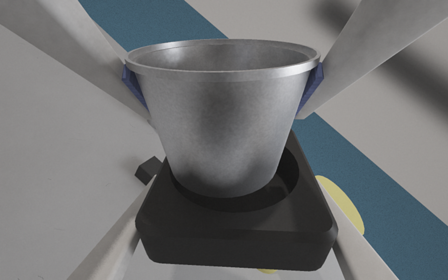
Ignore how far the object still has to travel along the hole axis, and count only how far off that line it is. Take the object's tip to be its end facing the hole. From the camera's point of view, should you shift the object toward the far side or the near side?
The far side
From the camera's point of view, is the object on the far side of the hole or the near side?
The near side
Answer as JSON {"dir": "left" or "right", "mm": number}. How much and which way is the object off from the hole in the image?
{"dir": "left", "mm": 4.3}
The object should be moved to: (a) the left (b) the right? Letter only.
b
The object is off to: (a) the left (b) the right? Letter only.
a
